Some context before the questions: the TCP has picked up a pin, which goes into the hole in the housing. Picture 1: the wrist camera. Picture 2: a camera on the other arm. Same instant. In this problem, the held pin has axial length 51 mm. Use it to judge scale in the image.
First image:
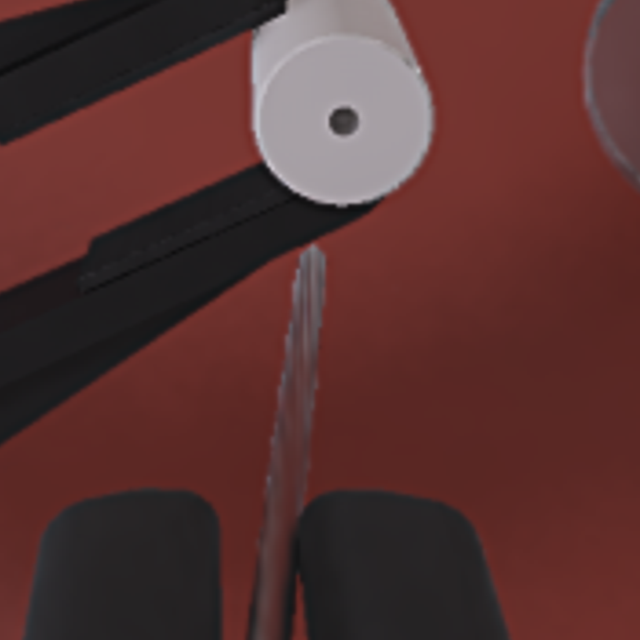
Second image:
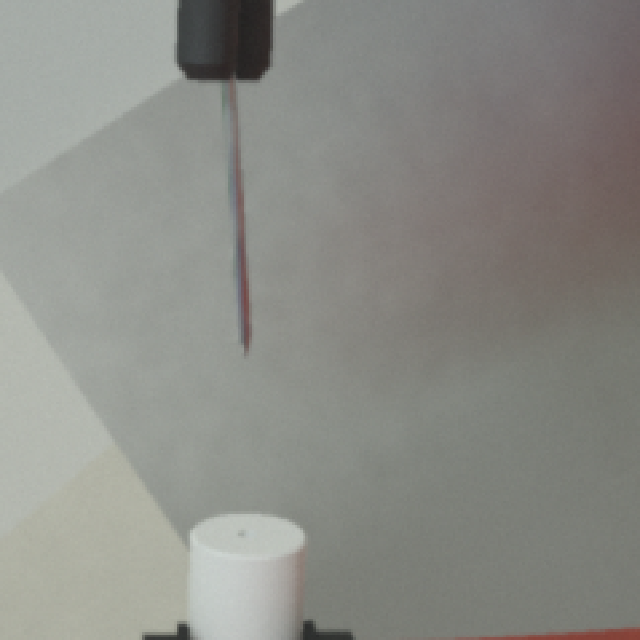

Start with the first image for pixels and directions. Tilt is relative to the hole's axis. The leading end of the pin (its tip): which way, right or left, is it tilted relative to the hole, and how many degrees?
Right, 5°

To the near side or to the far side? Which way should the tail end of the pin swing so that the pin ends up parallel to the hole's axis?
Far side

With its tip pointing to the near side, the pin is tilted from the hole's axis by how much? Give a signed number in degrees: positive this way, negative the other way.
-4
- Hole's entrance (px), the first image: (344, 121)
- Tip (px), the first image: (314, 246)
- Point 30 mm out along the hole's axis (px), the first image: (378, 273)
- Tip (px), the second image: (245, 357)
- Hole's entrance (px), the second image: (248, 533)
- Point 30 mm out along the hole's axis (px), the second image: (256, 315)
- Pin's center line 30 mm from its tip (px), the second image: (230, 119)
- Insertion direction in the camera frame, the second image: [-0.02, 0.98, 0.17]
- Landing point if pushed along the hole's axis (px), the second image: (238, 544)
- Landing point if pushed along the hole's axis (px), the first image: (298, 123)
